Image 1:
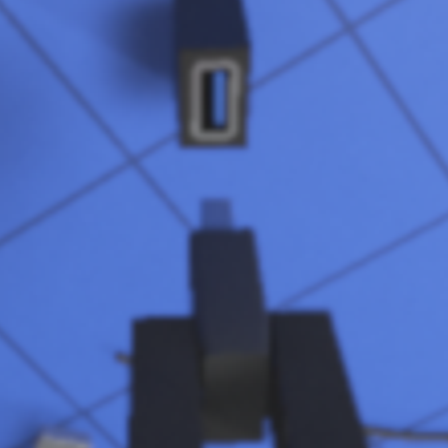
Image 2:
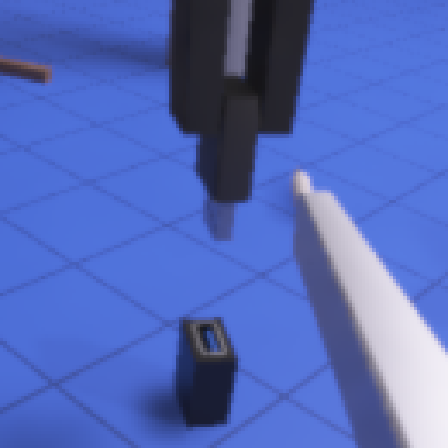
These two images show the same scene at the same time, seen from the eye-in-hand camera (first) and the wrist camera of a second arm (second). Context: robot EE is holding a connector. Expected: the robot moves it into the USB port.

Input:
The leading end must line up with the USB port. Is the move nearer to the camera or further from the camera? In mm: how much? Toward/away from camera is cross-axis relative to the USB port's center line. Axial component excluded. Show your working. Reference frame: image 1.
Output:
Image 1: leading end at [215, 230], USB port at [214, 101]
Image 2: leading end at [216, 230], USB port at [209, 338]
Let g be the gap along the axis, d the offset away from image 1's camera, and s the offset to the right in image 1
s ≈ -2.5 mm
In image 1 it looks 18.9 mm out along the axis: 0.5 g + 0.86 d + 0.01 s = 18.9
In image 2 it looks 26.6 mm out along the axis: 0.81 g - 0.53 d + 0.25 s = 26.6
Solving: g = 34.8 mm, d = 1.8 mm
=> 1.8 mm nearer

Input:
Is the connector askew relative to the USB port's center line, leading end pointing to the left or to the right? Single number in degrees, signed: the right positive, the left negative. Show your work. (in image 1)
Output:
Leading end at [215, 230]
30 mm back along its center line: [231, 360]
If it were straight, that would be at [231, 360]
The difference has a component of 0.0 px to the right
At about 7.63 px/mm, that's 0.0 / 7.63 = 0.0 mm
Its back end leans asin(0.0 / 30) = 0° that way
=> 0

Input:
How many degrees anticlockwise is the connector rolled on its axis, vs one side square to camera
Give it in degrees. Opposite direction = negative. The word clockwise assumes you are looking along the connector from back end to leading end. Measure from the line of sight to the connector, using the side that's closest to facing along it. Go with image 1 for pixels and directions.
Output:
-5
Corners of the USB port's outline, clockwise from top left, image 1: [200, 67], [231, 67], [229, 133], [198, 133]
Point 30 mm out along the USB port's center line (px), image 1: [228, 200]
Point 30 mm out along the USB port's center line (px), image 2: [221, 242]
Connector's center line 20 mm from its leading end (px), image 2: [224, 156]
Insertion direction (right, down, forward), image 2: [-0.05, 0.89, 0.44]
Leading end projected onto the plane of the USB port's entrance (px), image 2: [202, 343]
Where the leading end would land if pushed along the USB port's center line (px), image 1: [201, 111]

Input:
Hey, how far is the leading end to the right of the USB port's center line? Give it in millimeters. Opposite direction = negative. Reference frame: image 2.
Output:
-1.5
